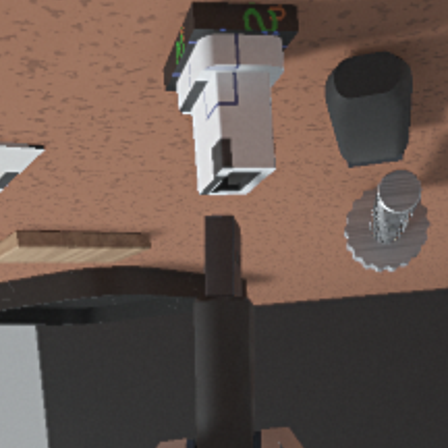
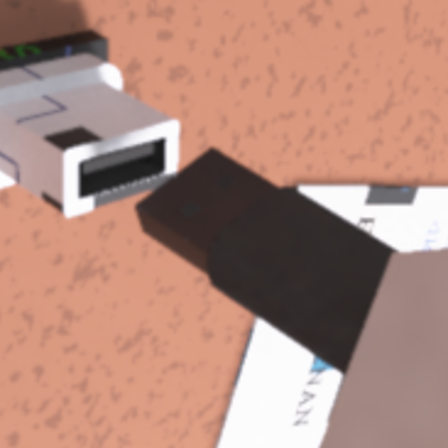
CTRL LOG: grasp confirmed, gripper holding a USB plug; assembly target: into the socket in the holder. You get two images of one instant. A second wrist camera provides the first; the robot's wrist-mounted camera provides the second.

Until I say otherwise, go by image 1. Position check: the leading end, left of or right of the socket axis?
left

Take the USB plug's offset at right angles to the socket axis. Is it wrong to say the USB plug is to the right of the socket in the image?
Yes

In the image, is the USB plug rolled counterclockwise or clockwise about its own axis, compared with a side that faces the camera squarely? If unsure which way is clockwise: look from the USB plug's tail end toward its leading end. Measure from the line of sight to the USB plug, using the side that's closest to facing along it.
counterclockwise

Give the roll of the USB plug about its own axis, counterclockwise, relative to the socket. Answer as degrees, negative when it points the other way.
21

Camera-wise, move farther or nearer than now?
Nearer

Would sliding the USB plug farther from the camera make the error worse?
Yes

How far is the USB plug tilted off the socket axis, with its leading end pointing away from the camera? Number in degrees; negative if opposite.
-1

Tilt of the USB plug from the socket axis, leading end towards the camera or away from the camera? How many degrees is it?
towards, 1°

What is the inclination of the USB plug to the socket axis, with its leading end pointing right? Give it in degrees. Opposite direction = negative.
4

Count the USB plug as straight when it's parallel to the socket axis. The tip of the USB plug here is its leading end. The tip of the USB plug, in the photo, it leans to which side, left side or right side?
right
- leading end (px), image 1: (223, 221)
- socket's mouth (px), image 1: (235, 182)
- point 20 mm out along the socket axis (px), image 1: (245, 316)
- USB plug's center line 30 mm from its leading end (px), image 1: (226, 414)
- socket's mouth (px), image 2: (123, 167)
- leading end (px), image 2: (176, 188)
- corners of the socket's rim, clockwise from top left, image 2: (77, 161), (167, 135), (165, 173), (77, 201)
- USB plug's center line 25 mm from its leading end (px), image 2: (339, 291)
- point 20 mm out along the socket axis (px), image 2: (245, 240)
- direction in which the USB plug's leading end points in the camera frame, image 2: [-0.76, -0.48, 0.43]
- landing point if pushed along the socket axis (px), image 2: (147, 171)
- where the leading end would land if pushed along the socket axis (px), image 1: (220, 188)
